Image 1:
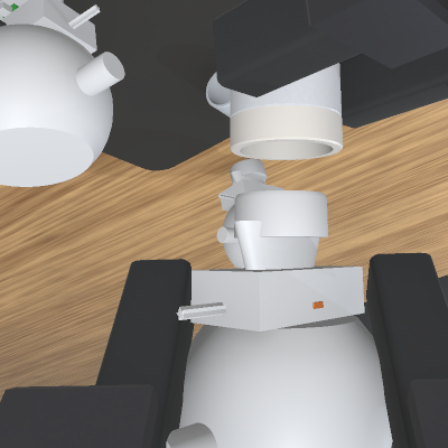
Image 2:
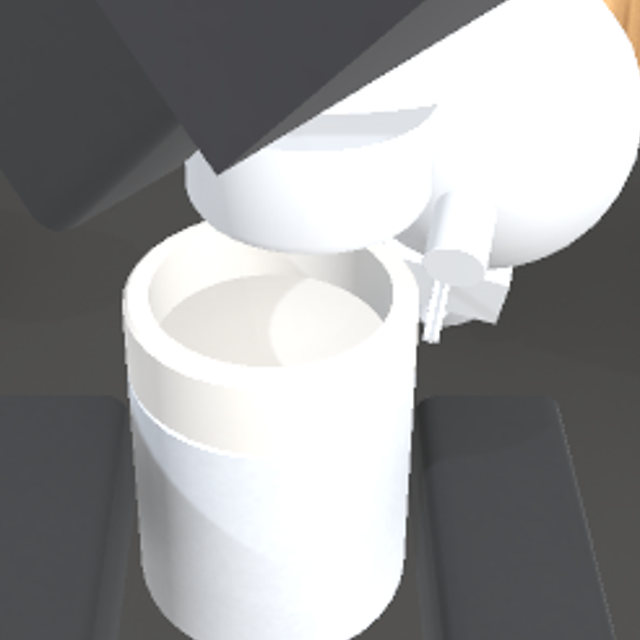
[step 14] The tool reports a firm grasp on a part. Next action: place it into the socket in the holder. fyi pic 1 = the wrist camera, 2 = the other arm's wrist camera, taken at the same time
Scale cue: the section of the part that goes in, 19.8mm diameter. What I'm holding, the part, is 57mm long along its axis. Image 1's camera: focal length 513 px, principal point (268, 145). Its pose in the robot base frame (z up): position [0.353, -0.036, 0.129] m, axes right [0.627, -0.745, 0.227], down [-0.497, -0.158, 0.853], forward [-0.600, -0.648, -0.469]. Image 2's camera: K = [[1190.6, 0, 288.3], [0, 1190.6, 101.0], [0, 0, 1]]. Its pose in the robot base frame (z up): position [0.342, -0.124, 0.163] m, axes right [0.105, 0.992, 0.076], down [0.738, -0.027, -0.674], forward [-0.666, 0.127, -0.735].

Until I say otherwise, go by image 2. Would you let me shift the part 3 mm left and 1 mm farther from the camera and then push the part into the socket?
Yes. It's already straight, so go ahead.
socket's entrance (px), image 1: (286, 150)
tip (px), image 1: (280, 195)
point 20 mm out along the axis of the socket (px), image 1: (288, 241)
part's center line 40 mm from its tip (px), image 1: (283, 396)
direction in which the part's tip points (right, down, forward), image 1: [-0.01, -0.98, 0.20]
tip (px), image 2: (309, 188)
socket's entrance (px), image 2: (271, 287)
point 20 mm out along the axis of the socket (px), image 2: (269, 76)
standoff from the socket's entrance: 10 mm
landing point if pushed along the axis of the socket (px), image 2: (308, 292)
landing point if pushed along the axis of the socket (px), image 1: (279, 148)
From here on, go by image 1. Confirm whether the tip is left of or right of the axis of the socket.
left
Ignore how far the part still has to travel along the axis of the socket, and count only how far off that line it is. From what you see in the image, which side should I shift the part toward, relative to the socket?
The right
